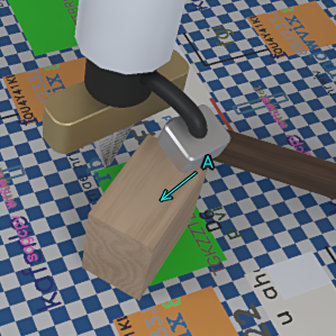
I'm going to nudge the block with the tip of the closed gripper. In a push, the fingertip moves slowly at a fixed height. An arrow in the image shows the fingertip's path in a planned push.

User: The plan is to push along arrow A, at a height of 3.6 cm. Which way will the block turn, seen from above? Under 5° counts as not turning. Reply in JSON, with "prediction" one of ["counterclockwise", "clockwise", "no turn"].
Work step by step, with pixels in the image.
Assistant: The push goes from (195, 172) to (161, 199).
In the image, it goes mostly left.
The center of mass is at (143, 217).
The push's line passes through the center of mass.
Pushing left, through the center of mass, slides it with almost no turn.
Answer: {"prediction": "no turn"}
